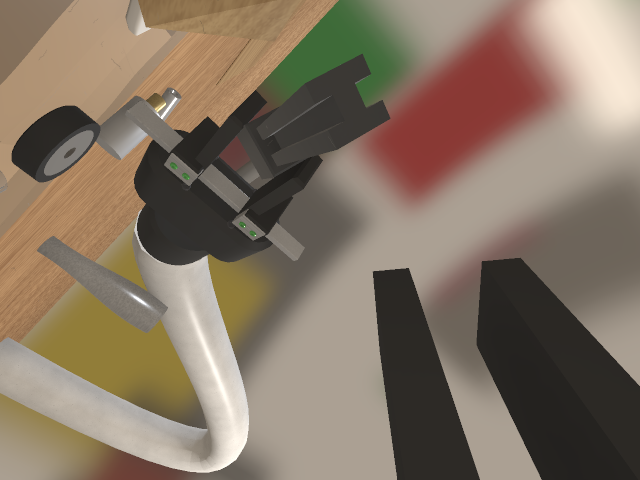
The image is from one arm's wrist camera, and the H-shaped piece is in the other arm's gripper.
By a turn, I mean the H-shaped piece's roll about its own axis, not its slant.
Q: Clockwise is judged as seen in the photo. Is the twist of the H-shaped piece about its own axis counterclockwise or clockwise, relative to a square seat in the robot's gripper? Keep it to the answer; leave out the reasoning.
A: Clockwise
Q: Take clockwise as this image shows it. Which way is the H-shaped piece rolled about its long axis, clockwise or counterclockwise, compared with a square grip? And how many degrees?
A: Clockwise, 18°
